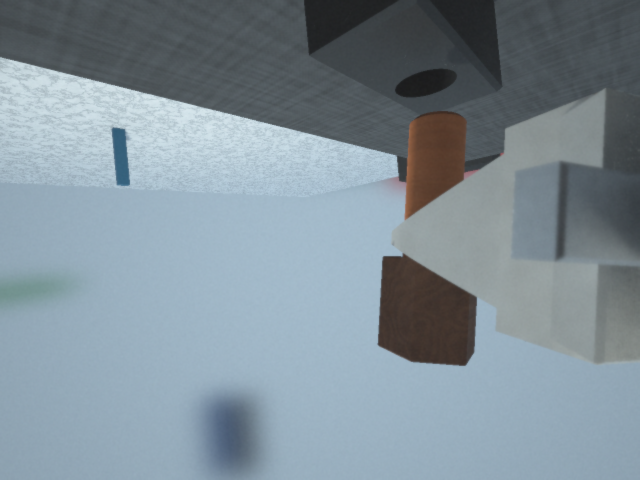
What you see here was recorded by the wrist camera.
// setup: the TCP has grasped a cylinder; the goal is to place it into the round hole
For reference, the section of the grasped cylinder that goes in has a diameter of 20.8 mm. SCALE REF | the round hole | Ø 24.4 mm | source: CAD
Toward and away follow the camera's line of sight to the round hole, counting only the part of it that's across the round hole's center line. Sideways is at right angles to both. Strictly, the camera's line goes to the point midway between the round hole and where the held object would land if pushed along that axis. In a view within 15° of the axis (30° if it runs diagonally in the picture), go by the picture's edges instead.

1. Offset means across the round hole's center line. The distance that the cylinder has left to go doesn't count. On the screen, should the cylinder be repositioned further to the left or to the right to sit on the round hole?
It should be repositioned further to the left.
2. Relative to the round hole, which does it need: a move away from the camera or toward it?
away
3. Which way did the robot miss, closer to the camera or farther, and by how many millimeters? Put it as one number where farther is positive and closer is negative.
-9 mm
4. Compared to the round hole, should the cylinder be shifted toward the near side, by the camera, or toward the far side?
Toward the far side, 9 mm.
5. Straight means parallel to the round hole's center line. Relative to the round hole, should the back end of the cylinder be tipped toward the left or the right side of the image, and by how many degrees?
Toward the right side, 8 degrees
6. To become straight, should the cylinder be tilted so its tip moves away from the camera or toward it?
It should be tilted so its tip moves toward the camera.
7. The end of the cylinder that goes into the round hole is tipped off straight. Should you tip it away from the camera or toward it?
toward
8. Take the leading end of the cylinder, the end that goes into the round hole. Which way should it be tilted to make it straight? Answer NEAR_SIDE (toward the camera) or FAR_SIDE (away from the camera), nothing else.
NEAR_SIDE
